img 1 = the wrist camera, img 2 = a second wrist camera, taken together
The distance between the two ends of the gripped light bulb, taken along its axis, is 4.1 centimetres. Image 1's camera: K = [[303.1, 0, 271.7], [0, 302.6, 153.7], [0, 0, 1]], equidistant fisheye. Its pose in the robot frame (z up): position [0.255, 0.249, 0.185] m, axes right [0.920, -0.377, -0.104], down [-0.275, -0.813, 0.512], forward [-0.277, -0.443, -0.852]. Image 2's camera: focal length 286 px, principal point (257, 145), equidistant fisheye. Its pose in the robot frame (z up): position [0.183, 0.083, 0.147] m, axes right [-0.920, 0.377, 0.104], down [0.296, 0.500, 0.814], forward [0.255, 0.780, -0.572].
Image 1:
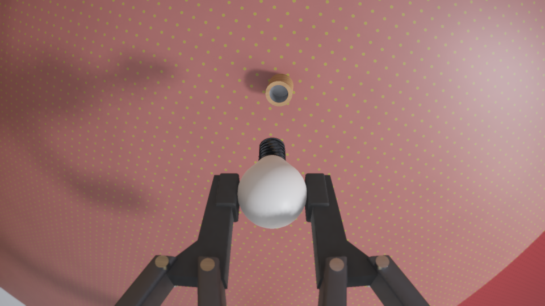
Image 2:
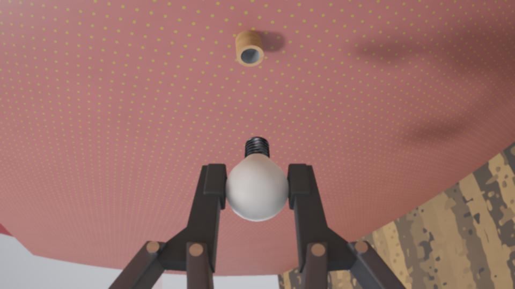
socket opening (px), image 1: (278, 93)
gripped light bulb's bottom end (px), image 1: (272, 146)
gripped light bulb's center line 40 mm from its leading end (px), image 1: (272, 220)
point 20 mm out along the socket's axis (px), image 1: (276, 105)
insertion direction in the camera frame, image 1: [0.10, -0.51, 0.85]
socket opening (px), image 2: (250, 56)
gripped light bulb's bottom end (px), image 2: (257, 144)
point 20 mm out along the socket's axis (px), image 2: (253, 76)
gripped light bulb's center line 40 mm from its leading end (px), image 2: (257, 214)
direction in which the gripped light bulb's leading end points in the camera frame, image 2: [0.00, -0.68, 0.73]
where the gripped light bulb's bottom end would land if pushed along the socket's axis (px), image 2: (245, 56)
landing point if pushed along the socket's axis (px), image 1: (283, 94)

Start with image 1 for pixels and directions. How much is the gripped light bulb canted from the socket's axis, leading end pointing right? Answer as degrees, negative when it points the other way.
-8.1

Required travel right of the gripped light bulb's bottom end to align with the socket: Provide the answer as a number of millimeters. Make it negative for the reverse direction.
-2.9

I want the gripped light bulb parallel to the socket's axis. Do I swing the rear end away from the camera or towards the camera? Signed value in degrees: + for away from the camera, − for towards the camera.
-10.6

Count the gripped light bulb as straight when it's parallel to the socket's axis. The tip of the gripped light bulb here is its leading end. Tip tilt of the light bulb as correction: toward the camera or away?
As correction, the tip should be tilted 10.6° away from the camera.

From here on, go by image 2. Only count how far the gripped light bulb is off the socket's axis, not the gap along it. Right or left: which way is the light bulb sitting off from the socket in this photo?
left

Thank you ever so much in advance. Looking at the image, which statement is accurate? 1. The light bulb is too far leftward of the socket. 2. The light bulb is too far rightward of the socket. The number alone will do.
1

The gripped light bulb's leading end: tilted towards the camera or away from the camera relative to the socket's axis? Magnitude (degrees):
away, 12.5°

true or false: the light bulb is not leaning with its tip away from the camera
false
